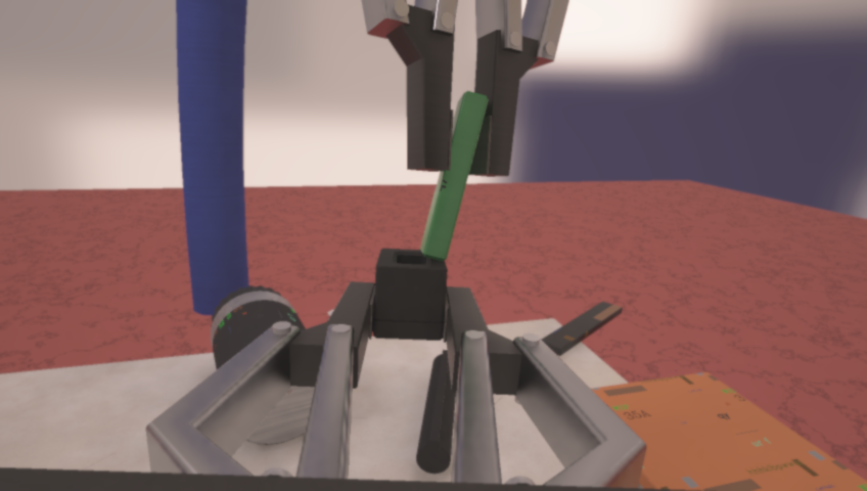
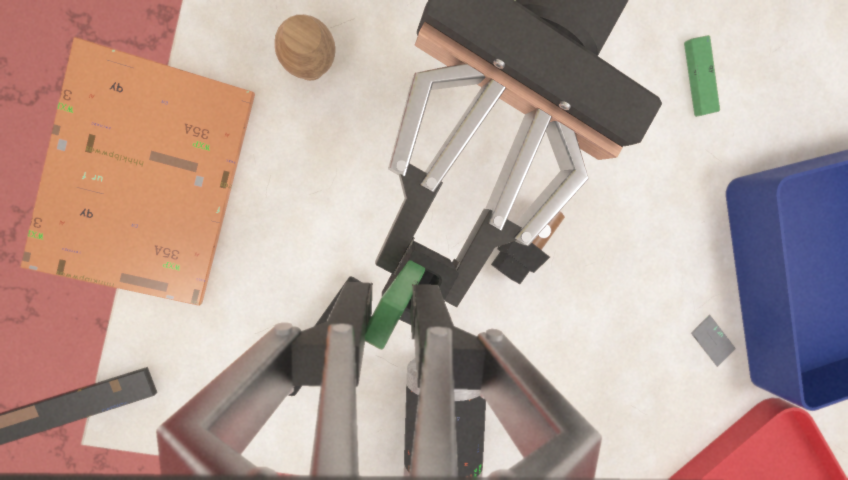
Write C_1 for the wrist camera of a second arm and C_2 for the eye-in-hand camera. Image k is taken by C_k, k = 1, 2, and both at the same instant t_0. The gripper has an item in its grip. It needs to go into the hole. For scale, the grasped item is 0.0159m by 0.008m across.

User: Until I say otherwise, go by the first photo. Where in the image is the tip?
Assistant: [432, 256]

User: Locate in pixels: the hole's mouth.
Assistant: [411, 257]

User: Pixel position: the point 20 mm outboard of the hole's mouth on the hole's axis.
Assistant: [414, 199]

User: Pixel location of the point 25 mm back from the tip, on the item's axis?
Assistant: [450, 184]

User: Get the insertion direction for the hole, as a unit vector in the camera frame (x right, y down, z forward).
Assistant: [-0.06, 0.98, 0.18]

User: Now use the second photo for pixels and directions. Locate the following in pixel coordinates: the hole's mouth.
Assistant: [420, 291]

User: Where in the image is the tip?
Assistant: [409, 279]

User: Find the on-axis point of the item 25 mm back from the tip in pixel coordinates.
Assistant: [398, 297]

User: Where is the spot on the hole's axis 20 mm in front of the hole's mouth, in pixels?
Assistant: [424, 307]

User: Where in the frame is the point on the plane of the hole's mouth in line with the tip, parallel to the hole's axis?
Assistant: [409, 278]

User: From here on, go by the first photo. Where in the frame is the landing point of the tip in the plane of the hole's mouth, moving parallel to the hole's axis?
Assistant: [431, 260]

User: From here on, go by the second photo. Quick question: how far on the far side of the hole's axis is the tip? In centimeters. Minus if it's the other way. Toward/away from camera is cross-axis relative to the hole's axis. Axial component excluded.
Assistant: -0.67

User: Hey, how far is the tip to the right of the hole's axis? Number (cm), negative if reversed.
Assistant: -0.32

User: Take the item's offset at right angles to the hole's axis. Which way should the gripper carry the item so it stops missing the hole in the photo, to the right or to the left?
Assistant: It should carry it to the right.

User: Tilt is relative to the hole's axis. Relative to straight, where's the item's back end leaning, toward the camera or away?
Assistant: It's leaning toward the camera.

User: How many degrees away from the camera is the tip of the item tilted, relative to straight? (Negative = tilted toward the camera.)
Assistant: 4°

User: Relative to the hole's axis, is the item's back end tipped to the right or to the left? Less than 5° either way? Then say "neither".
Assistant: left

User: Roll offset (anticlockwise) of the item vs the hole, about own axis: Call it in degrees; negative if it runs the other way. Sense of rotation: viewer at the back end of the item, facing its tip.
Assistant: 2

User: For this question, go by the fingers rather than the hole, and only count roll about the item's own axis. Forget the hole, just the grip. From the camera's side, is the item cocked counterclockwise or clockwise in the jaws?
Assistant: clockwise

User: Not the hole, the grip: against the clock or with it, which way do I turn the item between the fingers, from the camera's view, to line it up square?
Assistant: against

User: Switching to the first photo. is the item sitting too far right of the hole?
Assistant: yes

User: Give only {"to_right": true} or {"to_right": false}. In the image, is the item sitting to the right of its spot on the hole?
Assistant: {"to_right": true}
